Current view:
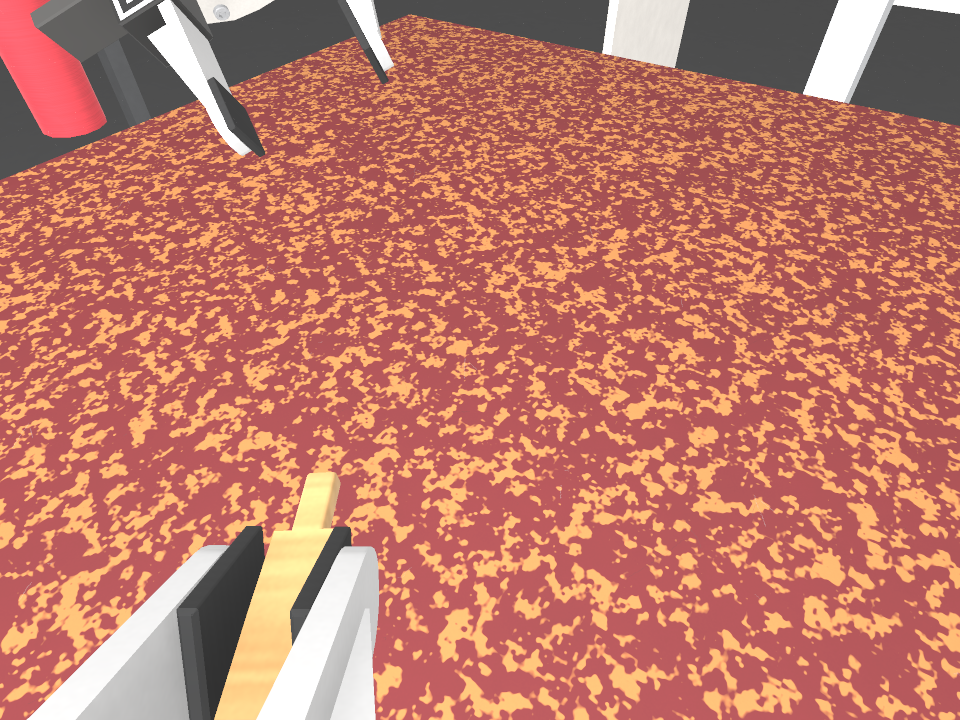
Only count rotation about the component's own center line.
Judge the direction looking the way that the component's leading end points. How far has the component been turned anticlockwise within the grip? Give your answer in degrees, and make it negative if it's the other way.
6
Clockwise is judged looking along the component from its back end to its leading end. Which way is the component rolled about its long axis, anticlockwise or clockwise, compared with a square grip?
Anticlockwise
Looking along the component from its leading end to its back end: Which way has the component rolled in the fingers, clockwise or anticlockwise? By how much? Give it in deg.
Clockwise, 6°
